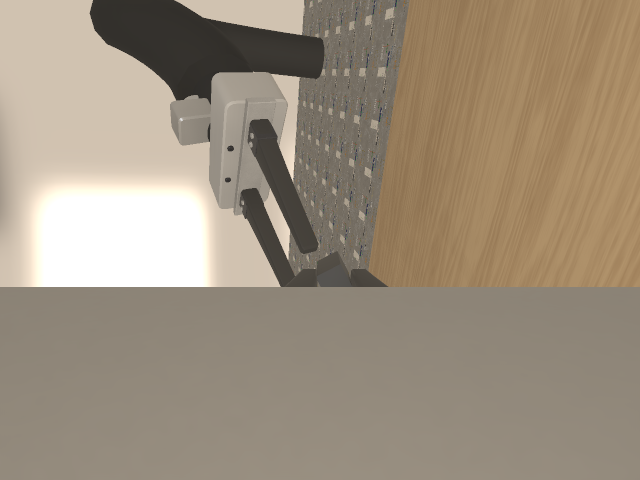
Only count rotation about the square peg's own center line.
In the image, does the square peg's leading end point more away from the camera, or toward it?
Away

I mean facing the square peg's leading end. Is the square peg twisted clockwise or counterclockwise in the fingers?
Clockwise

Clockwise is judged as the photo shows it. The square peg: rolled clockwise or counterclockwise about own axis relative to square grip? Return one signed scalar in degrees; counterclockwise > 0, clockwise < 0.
+28

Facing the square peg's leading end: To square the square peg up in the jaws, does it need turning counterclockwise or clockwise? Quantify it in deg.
Counterclockwise, 28 degrees

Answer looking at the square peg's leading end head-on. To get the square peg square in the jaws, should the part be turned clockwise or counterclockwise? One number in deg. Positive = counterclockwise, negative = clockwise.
+28
